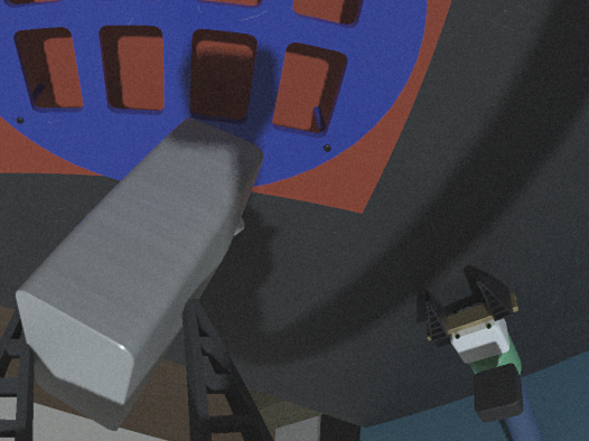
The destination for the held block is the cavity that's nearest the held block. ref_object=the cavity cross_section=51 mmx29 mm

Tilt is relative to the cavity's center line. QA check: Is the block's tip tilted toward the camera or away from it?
The tip is tilted 8° away from the camera.

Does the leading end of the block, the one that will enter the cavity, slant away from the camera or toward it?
away

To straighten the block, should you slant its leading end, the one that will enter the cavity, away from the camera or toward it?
toward

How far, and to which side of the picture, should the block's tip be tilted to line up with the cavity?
19° to the left

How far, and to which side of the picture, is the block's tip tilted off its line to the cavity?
19° to the right

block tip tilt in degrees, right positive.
19

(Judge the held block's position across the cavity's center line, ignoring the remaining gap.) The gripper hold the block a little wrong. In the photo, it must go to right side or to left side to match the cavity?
Right side

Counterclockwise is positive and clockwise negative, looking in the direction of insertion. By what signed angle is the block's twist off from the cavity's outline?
-7°

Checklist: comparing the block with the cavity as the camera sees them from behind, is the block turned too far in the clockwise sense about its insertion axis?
Yes
